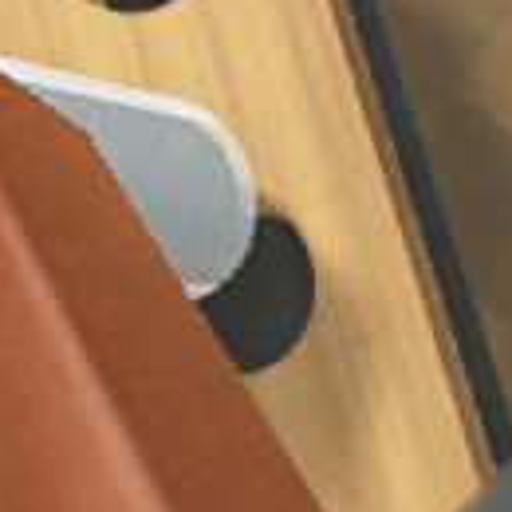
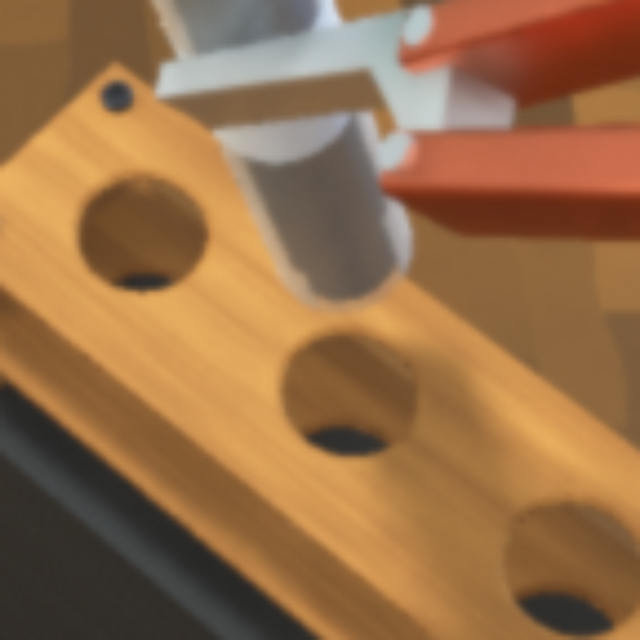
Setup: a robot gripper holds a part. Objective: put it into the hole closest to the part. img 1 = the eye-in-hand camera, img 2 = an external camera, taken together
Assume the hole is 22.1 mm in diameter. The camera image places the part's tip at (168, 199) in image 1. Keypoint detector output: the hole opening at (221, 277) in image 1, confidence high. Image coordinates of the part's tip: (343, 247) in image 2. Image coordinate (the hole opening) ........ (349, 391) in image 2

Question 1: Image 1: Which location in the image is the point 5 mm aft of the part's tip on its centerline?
(147, 195)
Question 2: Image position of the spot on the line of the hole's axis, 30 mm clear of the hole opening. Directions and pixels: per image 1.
(172, 251)
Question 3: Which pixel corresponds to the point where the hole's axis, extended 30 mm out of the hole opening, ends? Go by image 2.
(356, 293)
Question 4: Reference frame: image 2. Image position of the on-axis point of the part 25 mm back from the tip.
(319, 187)
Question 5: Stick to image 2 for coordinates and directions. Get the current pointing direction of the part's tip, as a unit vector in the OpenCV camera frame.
[0.21, 0.51, 0.83]
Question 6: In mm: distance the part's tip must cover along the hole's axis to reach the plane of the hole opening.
36 mm
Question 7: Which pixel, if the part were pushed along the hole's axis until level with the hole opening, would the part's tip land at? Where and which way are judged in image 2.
(336, 365)
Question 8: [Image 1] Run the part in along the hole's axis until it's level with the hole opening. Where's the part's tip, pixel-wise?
(227, 235)
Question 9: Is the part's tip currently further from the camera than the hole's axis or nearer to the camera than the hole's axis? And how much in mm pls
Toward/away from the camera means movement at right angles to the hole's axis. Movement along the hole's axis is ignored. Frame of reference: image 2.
4 mm further
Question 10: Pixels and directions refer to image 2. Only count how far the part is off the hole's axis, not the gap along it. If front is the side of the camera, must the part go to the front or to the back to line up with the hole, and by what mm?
To the front, 4 mm.
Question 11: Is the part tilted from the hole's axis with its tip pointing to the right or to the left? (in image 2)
Right
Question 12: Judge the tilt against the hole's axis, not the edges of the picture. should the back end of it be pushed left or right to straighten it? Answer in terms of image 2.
right
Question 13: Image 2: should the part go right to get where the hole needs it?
yes
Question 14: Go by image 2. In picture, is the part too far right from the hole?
No
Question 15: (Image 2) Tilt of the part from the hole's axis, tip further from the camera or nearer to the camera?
Further
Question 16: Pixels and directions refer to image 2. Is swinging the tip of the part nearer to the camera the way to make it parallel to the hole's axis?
Yes
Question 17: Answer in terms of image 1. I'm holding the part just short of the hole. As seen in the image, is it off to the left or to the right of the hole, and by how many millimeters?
To the right, 1 mm
